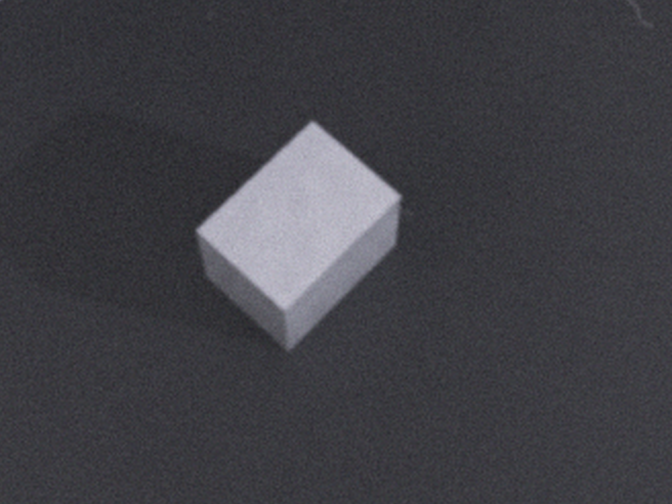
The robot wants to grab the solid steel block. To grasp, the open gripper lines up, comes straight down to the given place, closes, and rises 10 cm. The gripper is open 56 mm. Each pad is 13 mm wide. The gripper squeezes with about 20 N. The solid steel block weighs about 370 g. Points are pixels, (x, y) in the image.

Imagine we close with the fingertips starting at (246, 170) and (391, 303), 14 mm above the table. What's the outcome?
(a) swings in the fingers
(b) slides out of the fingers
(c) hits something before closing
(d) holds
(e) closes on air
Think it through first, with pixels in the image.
Way in: clear.
The fingers overlap it by 21 mm from their tips.
Width at the pads: 31 mm
Once gripped, the pads press on it head-on.
Weight: about 370 g
Center of mass: (300, 237), 5 mm horizontally from the middle of where it's gripped
The pads can hold that.
Answer: d
